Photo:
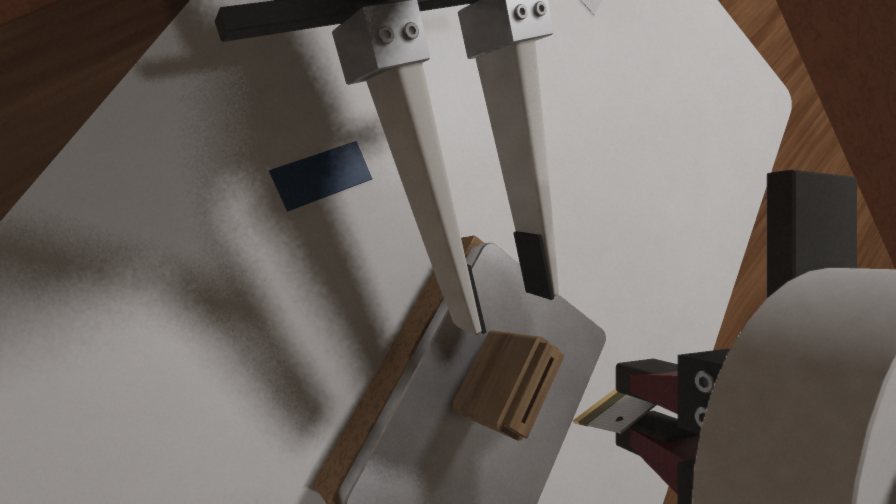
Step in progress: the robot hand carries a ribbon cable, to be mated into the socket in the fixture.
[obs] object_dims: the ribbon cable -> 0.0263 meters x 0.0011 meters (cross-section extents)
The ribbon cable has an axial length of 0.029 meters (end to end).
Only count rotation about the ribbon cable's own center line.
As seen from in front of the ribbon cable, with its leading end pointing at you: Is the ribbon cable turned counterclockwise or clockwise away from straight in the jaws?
clockwise
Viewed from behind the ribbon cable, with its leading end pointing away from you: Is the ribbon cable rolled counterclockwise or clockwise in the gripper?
counterclockwise
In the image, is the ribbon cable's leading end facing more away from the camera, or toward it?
away
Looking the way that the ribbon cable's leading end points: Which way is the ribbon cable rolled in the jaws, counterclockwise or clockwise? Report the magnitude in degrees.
counterclockwise, 29°
